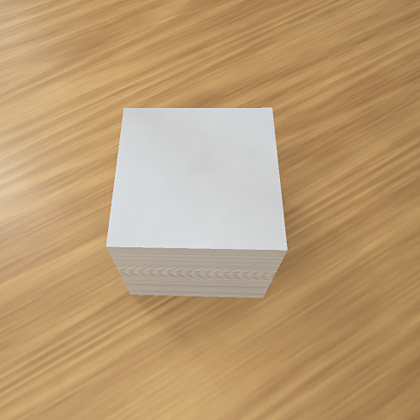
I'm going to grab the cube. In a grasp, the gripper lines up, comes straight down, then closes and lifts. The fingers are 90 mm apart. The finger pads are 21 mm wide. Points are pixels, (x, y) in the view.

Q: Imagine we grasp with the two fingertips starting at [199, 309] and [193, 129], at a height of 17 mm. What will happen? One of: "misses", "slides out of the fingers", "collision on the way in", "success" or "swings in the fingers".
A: success
